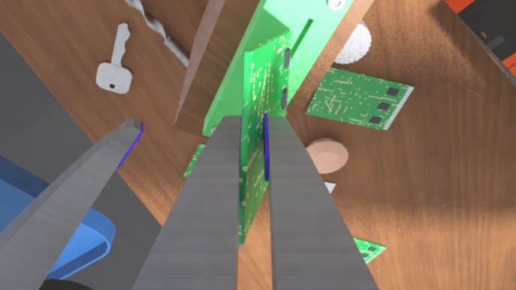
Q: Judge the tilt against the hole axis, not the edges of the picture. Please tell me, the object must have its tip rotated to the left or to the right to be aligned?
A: To the left.
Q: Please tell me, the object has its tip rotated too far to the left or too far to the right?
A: Too far to the right.
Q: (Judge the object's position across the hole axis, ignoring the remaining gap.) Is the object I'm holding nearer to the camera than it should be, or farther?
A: It's farther than it should be.
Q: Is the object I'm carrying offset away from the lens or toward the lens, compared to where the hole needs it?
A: It's offset away from the lens.
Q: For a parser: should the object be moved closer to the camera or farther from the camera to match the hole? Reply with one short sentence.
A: It should be moved closer to the camera.
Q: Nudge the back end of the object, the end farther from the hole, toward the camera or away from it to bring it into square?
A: Away from it
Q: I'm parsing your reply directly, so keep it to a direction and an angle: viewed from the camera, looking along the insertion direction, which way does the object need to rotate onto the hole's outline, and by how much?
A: clockwise 23.6°
